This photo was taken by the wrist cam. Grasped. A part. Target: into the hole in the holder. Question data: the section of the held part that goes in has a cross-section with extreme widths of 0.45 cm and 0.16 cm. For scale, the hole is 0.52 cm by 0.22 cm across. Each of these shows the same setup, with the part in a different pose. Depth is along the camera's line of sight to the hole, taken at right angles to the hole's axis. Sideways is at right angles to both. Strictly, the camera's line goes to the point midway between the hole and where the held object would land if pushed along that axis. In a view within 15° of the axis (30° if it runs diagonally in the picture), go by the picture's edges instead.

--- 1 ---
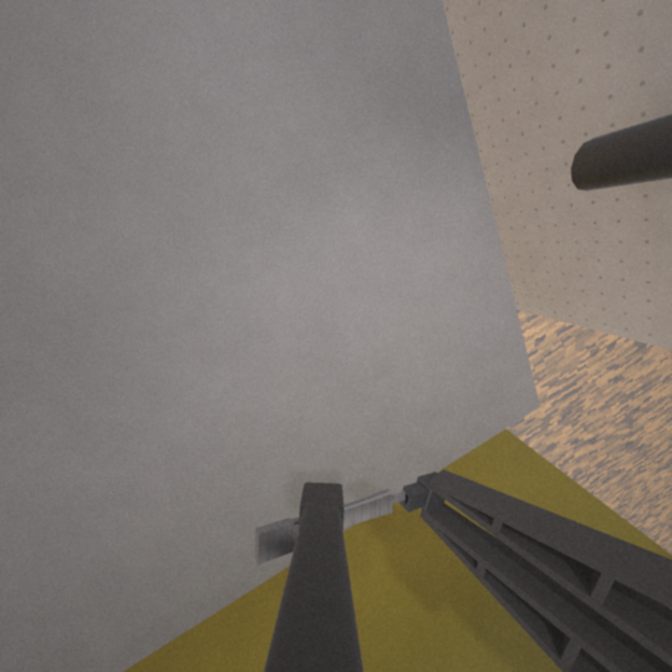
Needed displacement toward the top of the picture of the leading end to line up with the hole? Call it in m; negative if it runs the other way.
-0.0015
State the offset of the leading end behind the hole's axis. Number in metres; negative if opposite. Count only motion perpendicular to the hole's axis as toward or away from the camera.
-0.0021
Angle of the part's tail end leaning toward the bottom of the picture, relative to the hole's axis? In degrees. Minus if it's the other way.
1
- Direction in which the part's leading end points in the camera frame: [0.86, 0.04, 0.52]

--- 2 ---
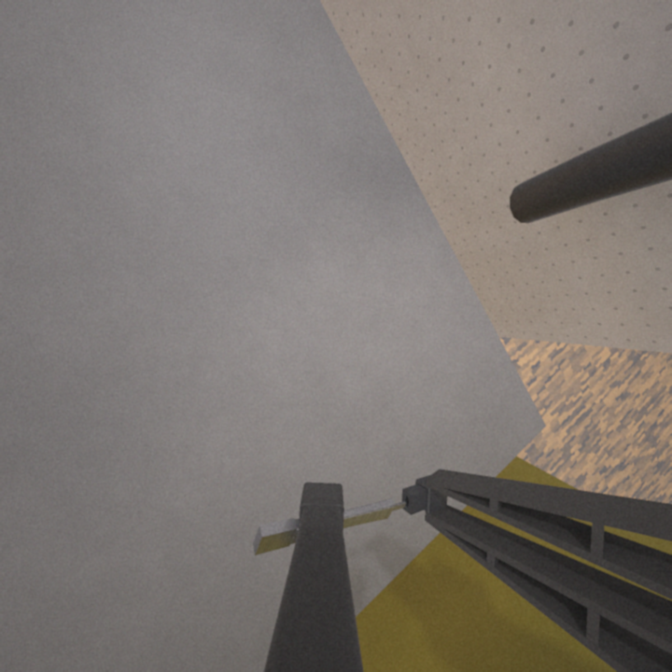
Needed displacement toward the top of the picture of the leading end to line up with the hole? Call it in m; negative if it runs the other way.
0.0008
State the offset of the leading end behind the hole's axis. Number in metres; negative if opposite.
-0.0009
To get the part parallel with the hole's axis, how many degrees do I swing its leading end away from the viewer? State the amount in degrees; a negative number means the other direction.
-3
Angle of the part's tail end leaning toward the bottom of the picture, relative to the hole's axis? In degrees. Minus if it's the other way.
-4
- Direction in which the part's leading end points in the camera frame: [0.85, 0.13, 0.51]

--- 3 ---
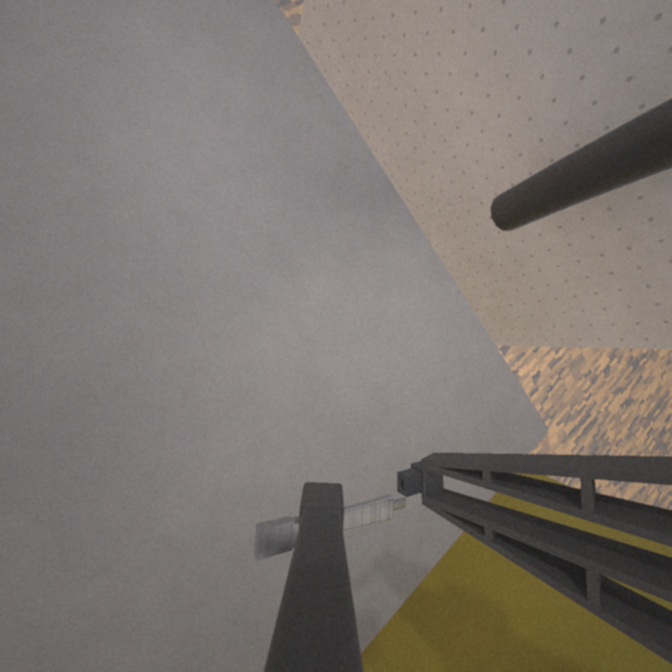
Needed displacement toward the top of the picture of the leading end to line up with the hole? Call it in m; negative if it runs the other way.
0.0071
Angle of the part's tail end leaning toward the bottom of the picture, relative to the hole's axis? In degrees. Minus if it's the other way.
-3
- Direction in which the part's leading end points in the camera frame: [0.86, 0.10, 0.50]
